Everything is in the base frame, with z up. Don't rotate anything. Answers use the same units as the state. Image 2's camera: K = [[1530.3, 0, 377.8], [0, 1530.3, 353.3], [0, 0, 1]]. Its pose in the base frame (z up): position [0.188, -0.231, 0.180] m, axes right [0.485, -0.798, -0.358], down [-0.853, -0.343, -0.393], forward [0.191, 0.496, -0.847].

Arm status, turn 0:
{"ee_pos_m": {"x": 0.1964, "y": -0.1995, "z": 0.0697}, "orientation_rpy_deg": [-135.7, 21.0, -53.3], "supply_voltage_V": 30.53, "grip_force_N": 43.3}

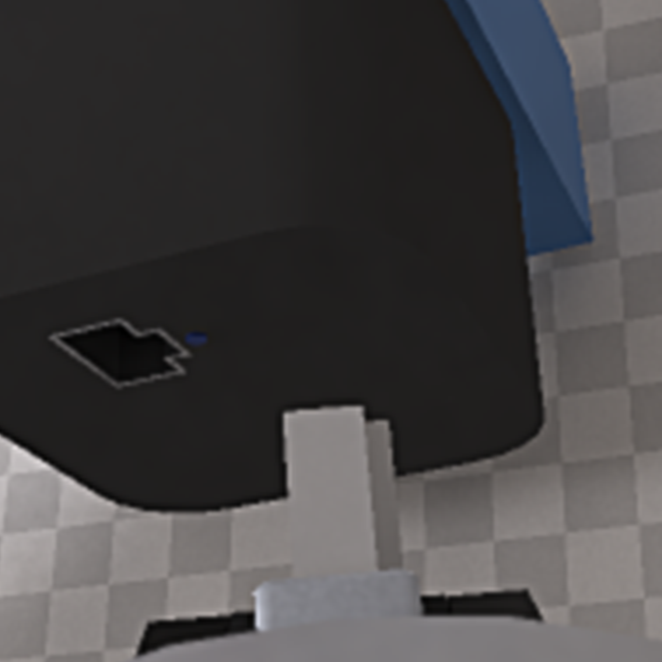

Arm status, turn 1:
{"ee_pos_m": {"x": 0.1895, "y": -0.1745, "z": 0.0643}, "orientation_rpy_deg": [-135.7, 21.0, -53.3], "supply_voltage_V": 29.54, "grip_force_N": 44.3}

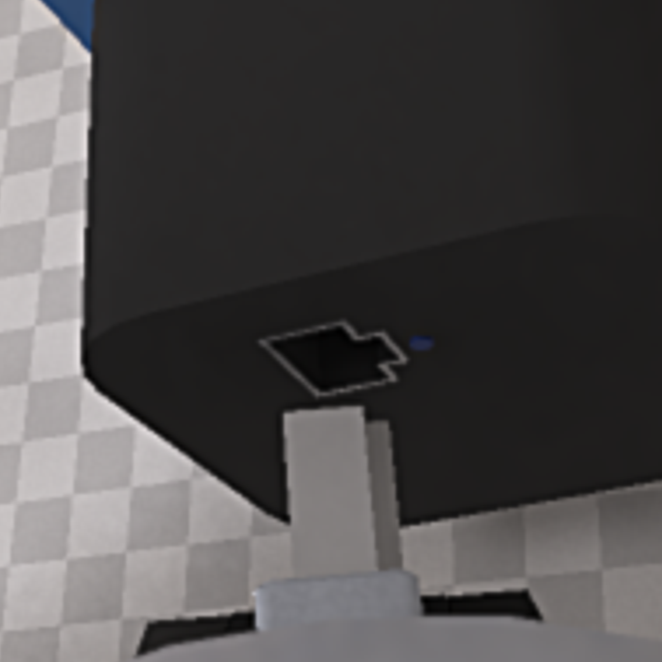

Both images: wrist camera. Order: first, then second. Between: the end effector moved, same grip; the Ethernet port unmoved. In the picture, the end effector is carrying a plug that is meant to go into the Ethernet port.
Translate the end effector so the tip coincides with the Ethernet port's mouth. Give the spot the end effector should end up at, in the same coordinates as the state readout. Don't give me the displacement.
{"x": 0.1958, "y": -0.1711, "z": 0.0643}
